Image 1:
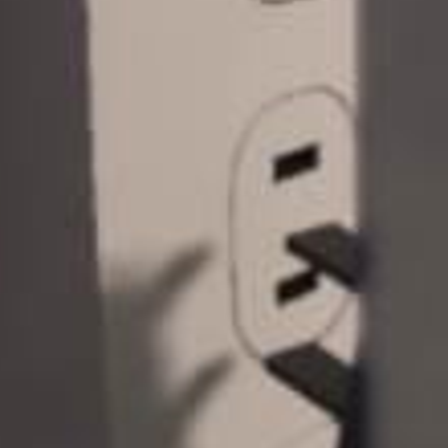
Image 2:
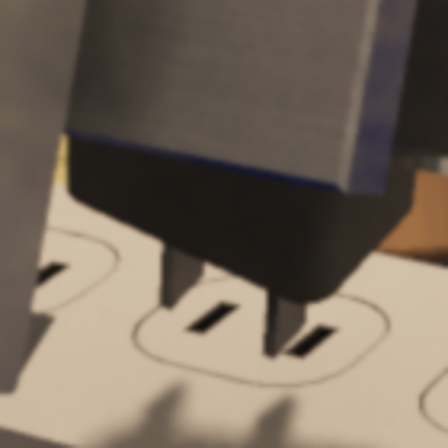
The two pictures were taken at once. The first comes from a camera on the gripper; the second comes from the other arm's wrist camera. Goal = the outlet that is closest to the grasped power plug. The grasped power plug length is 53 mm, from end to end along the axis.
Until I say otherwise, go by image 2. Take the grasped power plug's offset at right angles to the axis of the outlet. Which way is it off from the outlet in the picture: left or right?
Left
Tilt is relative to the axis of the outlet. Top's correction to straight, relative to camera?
16.0° away from the camera.
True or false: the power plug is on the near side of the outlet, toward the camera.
True
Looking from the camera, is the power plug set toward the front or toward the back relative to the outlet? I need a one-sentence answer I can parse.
It is set toward the front.
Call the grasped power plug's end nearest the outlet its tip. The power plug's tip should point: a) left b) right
b
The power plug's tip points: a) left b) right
a
